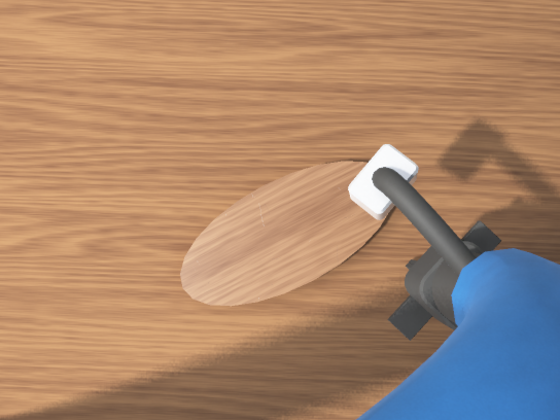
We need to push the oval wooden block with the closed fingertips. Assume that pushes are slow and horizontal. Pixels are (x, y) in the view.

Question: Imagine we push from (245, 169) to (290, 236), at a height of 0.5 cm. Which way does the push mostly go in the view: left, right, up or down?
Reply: down

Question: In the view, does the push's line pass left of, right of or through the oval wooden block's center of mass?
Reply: Through it

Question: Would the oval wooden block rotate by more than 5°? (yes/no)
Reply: no
